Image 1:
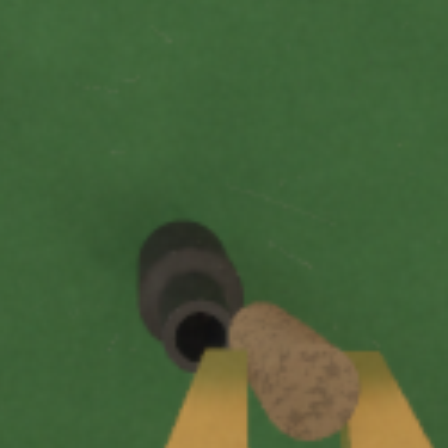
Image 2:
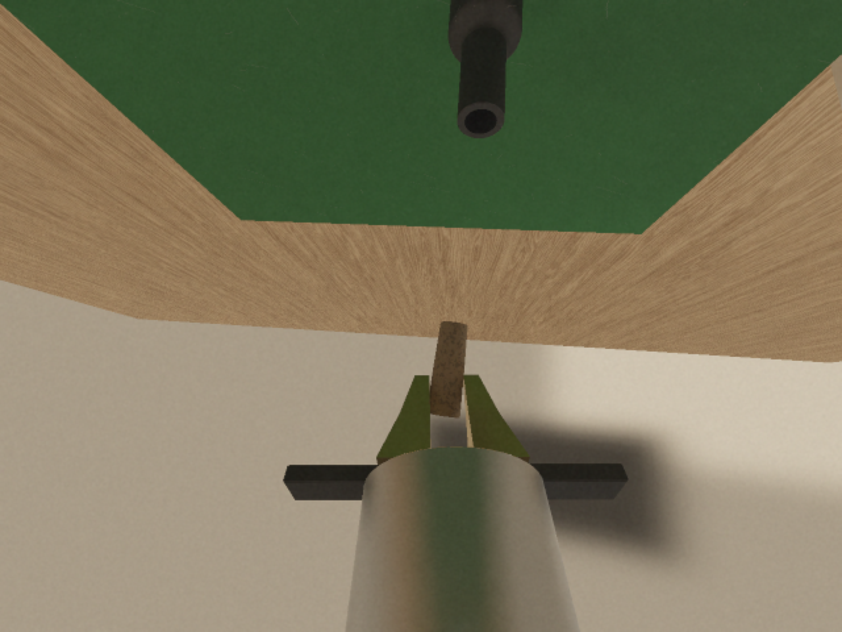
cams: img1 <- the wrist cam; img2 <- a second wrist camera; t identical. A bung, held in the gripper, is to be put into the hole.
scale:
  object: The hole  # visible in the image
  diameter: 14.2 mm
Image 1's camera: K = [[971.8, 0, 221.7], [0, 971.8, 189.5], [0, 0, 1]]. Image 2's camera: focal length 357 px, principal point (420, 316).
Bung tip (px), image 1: (261, 335)
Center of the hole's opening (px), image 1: (200, 337)
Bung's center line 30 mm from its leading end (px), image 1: (297, 375)
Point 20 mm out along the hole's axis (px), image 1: (205, 357)
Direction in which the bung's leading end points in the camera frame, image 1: [-0.14, -0.06, 0.99]
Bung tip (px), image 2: (454, 324)
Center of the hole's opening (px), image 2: (480, 121)
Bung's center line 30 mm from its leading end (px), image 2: (445, 392)
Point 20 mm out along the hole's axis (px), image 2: (478, 161)
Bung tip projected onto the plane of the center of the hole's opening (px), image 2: (463, 156)
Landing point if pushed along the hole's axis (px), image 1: (221, 255)
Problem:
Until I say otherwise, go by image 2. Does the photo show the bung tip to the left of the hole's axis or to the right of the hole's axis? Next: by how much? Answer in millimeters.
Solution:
Left, 7 mm
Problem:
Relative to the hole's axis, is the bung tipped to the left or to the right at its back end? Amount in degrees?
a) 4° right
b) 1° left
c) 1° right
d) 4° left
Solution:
d
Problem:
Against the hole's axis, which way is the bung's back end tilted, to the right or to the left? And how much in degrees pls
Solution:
Left, 4°
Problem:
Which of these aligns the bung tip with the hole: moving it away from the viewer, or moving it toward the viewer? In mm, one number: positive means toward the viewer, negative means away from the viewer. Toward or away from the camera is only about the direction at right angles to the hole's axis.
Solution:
22
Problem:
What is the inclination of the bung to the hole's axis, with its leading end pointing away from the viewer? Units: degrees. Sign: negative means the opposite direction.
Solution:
-2
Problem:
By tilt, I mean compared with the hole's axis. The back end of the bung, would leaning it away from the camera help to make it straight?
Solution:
No
